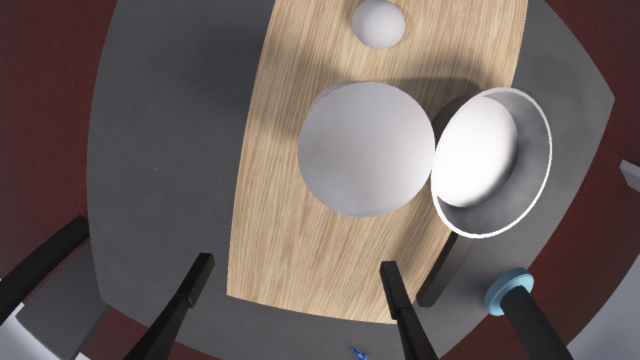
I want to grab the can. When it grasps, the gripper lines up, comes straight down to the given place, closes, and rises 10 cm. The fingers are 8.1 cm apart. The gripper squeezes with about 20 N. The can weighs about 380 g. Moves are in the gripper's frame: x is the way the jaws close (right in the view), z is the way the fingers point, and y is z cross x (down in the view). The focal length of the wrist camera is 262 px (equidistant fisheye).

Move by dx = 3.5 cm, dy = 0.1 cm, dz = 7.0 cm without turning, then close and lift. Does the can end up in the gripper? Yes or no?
No

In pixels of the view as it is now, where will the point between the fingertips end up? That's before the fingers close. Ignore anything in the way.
(353, 204)

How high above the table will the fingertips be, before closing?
7.3 cm

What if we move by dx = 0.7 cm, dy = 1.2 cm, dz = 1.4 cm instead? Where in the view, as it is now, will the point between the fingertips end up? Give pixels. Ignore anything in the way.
(311, 266)

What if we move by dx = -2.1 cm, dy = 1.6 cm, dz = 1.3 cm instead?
(260, 270)
